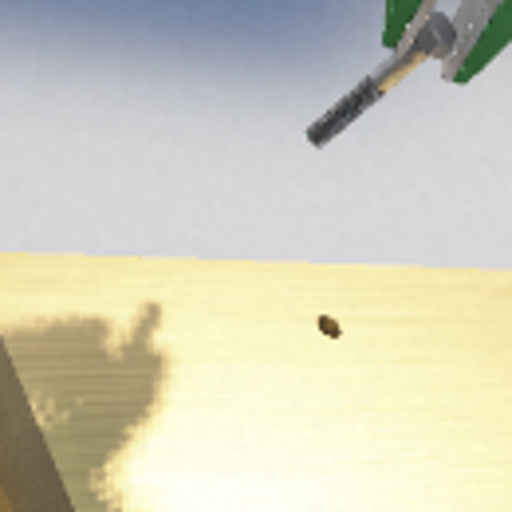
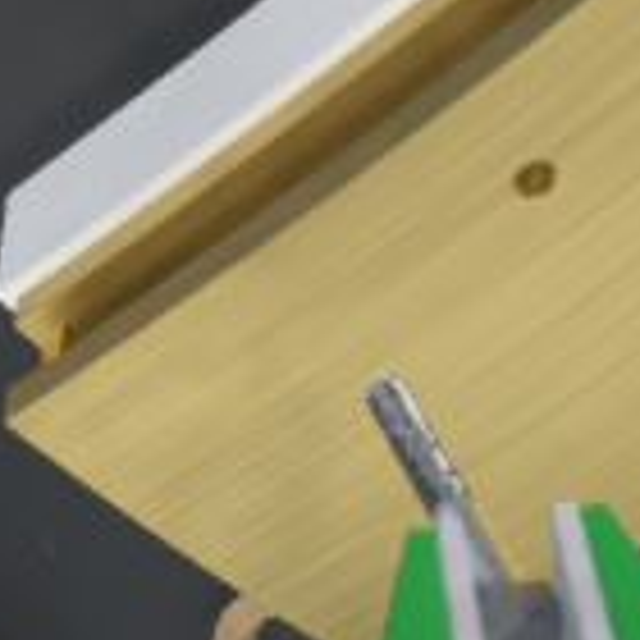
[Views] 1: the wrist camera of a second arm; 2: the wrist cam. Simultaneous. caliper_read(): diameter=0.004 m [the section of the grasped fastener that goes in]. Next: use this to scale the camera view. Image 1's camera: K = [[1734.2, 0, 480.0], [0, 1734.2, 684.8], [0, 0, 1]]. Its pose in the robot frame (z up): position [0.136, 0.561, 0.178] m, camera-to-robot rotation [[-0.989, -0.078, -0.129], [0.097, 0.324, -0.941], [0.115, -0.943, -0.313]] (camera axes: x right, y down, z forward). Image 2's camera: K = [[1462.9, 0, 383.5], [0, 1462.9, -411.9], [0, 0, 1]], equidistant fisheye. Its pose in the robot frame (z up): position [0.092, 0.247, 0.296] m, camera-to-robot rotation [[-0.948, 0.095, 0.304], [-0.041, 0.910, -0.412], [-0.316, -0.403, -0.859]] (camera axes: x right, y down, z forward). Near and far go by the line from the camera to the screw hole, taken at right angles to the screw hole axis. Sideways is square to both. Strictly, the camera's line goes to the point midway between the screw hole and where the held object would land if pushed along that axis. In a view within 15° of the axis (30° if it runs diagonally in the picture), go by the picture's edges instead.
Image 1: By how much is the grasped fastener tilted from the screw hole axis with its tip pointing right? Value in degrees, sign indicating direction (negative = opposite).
-11
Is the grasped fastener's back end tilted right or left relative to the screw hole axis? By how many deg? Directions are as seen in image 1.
right, 11 degrees
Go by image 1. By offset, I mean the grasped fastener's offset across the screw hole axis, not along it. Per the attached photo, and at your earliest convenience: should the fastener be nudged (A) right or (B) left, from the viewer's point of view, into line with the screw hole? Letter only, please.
A
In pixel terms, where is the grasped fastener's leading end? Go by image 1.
[314, 137]
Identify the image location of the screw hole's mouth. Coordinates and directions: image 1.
[329, 326]
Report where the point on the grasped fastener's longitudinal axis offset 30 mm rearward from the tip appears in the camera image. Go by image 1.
[440, 29]
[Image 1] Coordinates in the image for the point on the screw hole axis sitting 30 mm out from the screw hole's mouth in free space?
[417, 216]
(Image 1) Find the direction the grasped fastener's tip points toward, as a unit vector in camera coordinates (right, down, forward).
[-0.70, 0.36, 0.62]
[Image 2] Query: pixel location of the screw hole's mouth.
[536, 181]
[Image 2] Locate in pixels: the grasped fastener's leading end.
[385, 391]
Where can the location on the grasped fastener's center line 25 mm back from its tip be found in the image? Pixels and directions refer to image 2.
[499, 589]
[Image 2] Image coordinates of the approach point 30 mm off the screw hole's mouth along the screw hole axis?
[615, 348]
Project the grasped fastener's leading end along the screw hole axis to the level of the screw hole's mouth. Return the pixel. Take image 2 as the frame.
[339, 199]
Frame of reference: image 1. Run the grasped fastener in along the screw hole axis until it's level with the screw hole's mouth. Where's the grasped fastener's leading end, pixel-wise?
[225, 264]
